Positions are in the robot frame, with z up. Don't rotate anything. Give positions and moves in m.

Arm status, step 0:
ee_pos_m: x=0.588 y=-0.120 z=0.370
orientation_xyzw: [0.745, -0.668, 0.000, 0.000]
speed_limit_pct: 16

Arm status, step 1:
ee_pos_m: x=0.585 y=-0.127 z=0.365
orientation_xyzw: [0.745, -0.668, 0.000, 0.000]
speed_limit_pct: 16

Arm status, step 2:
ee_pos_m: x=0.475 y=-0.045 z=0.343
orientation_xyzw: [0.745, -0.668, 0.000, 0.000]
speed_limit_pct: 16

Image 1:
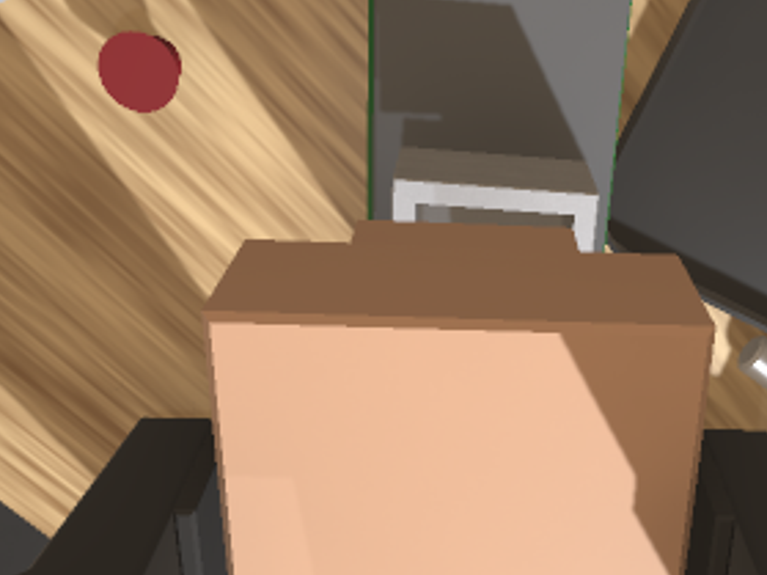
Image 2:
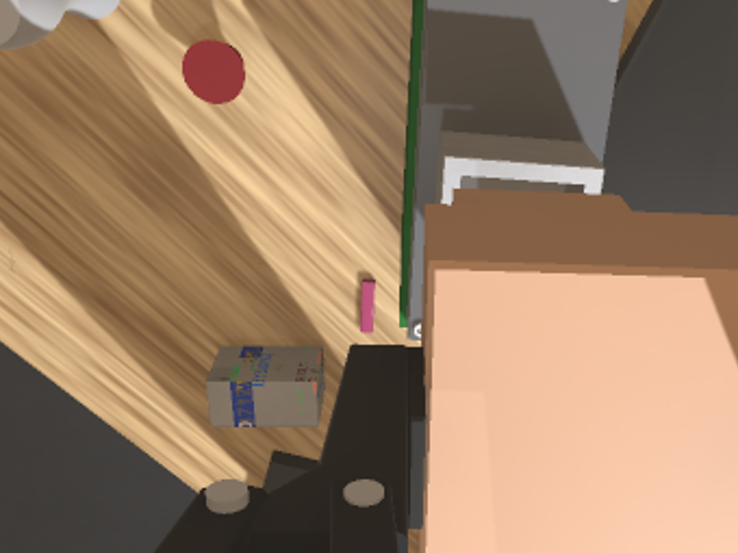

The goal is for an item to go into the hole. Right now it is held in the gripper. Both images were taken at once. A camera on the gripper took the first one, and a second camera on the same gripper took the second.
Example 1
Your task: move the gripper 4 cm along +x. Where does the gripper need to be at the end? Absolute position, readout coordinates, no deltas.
x=0.515 y=-0.045 z=0.343
